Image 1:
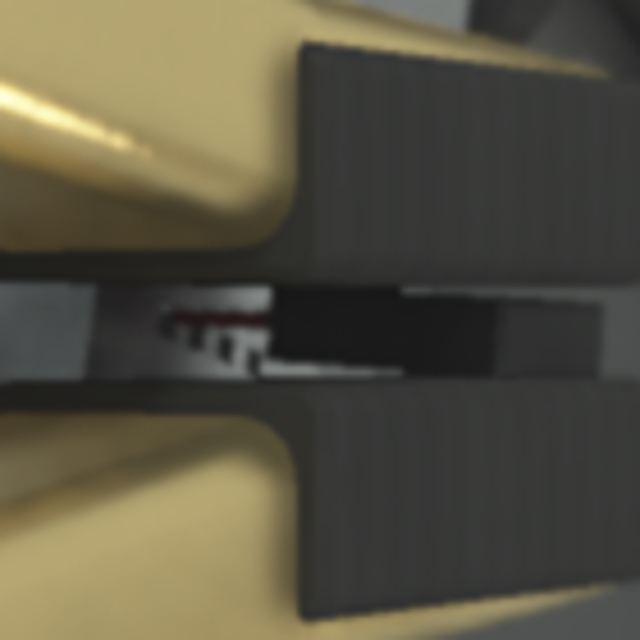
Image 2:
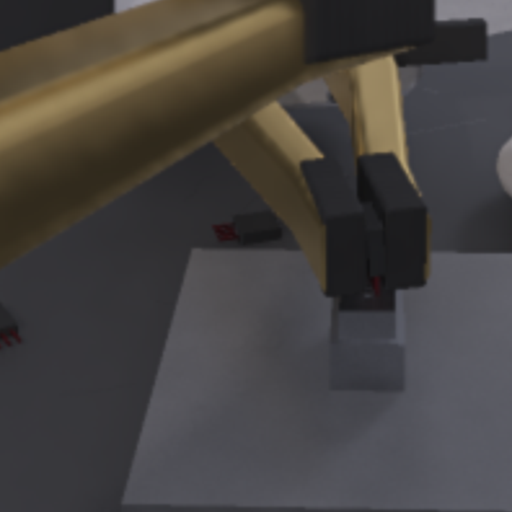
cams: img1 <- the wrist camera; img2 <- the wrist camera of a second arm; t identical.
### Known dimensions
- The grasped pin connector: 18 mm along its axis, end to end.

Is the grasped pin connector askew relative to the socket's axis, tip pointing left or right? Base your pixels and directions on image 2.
right
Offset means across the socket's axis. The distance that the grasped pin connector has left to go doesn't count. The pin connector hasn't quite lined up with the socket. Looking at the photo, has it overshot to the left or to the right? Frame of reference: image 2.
It has overshot to the right.
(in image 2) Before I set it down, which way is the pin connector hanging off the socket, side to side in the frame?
Right
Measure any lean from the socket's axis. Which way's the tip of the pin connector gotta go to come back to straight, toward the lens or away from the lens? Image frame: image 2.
Toward
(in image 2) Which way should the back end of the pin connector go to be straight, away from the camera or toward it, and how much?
Away from the camera, 4 degrees.
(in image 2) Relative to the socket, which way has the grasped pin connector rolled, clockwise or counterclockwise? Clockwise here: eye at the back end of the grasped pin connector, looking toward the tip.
counterclockwise
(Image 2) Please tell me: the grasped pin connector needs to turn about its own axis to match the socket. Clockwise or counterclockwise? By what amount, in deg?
clockwise, 14 deg
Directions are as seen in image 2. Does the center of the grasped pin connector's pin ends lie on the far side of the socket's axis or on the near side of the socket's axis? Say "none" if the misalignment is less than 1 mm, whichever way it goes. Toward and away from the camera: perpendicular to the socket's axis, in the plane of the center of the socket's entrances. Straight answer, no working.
none
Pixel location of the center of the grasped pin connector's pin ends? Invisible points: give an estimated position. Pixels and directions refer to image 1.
(218, 317)
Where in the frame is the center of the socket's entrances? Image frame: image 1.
(211, 342)
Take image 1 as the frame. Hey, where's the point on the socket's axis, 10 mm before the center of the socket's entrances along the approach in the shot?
(392, 342)
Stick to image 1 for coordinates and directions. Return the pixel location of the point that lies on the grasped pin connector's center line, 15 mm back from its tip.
(501, 336)
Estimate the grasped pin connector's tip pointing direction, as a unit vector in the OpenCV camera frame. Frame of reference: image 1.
[-0.89, -0.06, 0.45]
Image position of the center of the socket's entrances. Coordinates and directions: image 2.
(367, 287)
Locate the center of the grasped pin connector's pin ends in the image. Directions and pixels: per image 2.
(373, 285)
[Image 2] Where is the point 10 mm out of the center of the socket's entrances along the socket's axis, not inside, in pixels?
(368, 246)
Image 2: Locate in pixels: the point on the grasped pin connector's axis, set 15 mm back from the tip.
(370, 226)
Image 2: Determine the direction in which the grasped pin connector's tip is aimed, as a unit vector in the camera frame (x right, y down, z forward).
[0.04, 0.95, 0.32]
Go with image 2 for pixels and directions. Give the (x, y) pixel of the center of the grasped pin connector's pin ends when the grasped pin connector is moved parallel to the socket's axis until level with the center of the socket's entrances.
(373, 287)
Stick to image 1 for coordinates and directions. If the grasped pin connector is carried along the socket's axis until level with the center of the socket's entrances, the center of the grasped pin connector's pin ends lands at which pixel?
(211, 317)
